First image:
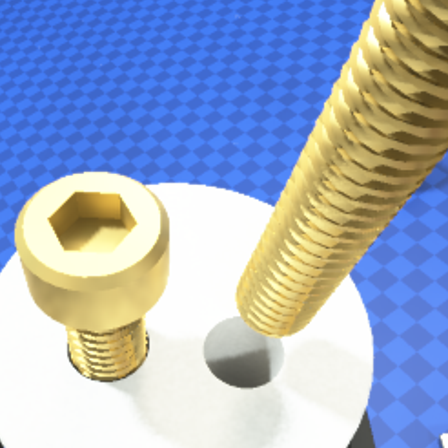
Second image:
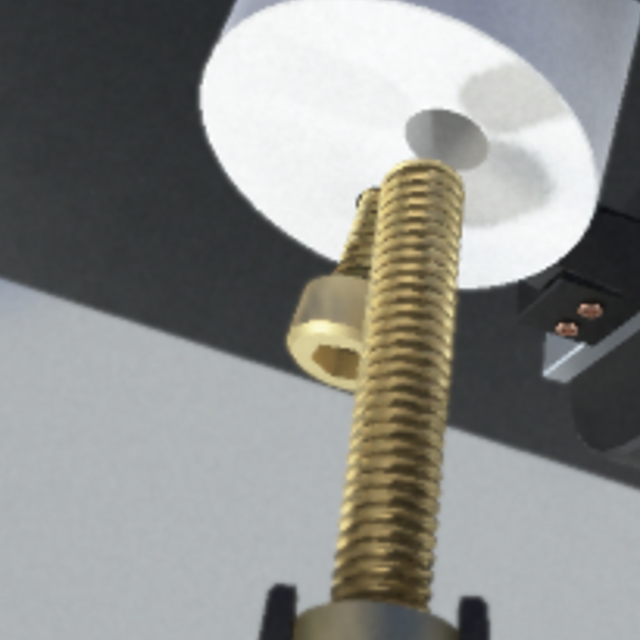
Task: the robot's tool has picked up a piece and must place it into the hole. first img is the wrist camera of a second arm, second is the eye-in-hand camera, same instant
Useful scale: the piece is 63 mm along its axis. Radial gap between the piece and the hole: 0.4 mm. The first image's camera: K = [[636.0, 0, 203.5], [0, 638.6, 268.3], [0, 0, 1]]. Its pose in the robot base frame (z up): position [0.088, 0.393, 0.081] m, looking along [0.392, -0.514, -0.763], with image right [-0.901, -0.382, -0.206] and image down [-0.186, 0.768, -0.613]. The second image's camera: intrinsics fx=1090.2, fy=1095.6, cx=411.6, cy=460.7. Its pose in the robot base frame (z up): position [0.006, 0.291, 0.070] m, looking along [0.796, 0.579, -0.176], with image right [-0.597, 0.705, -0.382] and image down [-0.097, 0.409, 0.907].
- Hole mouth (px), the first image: (243, 350)
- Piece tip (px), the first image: (273, 301)
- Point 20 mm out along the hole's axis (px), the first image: (264, 258)
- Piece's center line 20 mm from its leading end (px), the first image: (330, 211)
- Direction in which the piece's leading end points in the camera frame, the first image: [-0.17, 0.46, 0.87]
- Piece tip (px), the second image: (423, 185)
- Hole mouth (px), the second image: (446, 141)
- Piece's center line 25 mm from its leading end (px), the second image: (405, 364)
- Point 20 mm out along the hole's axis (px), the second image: (403, 272)
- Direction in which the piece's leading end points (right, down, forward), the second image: [0.08, -0.88, 0.47]
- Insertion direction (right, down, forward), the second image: [0.26, -0.87, 0.41]
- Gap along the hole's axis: 9.7 mm
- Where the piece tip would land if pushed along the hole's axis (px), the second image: (443, 123)
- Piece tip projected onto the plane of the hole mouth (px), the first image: (262, 341)
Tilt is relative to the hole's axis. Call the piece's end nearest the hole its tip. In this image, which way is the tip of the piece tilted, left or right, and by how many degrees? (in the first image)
Left, 9 degrees
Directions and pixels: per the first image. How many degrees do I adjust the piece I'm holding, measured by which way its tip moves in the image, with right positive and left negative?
9°
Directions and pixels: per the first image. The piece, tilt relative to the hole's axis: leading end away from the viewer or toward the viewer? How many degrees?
6° away
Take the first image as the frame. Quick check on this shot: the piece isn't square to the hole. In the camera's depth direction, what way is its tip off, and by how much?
Away from the camera, 6°
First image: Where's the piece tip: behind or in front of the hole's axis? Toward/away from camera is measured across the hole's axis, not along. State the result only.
Behind
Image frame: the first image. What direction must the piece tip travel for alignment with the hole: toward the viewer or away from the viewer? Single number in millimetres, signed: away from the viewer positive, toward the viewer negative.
-2.0
